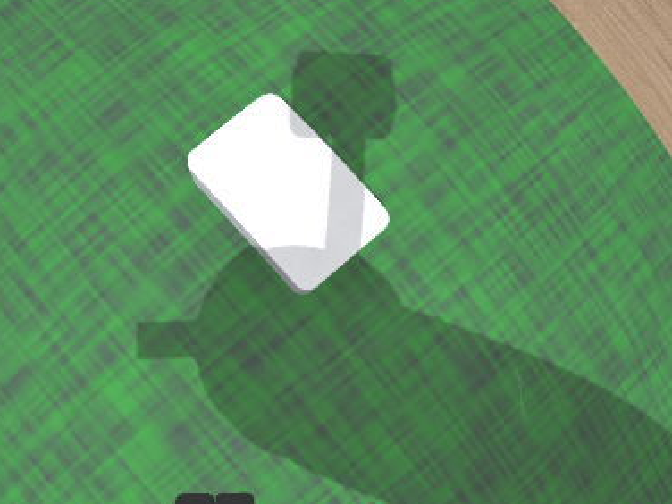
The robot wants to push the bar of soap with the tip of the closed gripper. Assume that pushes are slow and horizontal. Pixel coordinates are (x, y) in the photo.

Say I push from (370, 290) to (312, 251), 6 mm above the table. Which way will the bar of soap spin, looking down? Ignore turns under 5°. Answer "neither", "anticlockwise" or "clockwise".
clockwise
